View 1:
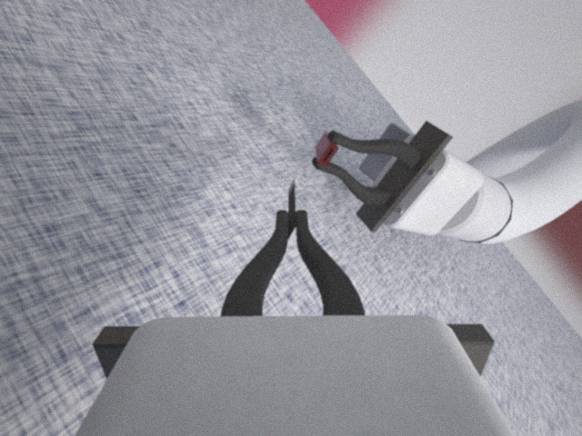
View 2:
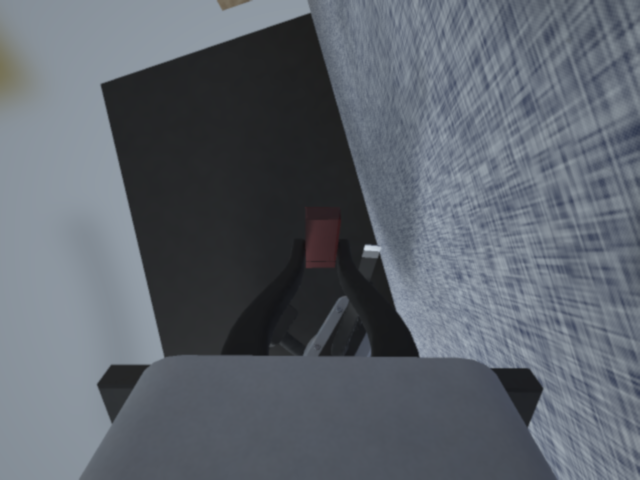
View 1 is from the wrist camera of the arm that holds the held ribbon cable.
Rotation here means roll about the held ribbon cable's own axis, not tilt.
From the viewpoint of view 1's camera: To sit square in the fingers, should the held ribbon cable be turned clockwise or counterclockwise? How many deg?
27° counterclockwise
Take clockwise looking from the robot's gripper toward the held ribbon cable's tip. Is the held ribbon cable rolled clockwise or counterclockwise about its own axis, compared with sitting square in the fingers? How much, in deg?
27° clockwise
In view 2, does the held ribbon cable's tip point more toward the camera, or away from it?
toward
